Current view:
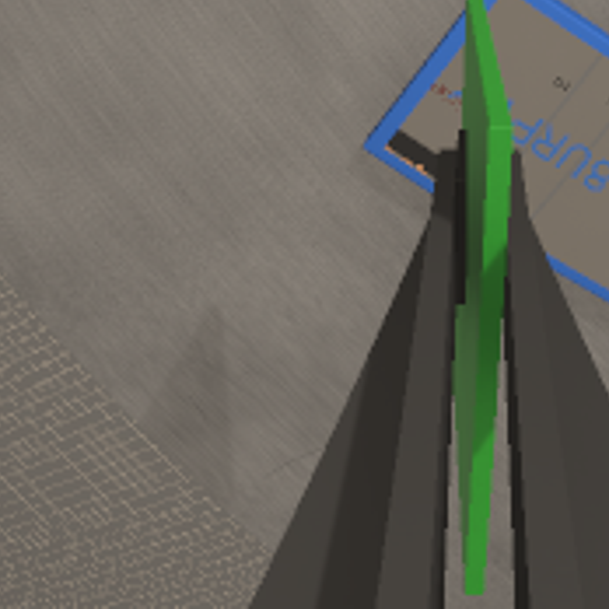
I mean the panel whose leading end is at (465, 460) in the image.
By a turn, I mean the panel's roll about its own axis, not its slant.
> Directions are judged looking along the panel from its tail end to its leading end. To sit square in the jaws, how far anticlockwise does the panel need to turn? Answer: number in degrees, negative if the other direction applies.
-3

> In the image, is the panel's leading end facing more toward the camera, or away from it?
Away

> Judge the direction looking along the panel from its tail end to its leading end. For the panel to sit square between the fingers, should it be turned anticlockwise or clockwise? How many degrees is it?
Clockwise, 3 deg
